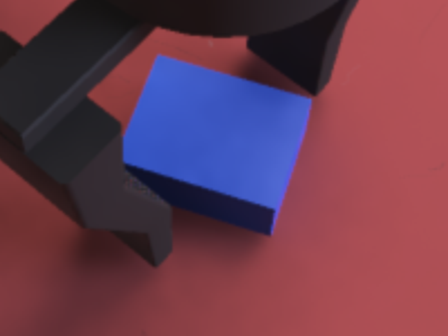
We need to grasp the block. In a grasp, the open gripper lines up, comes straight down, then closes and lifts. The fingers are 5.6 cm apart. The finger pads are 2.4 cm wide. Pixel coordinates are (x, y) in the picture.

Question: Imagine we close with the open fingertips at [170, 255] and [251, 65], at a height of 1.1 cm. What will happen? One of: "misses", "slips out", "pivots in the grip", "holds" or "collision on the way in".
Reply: holds
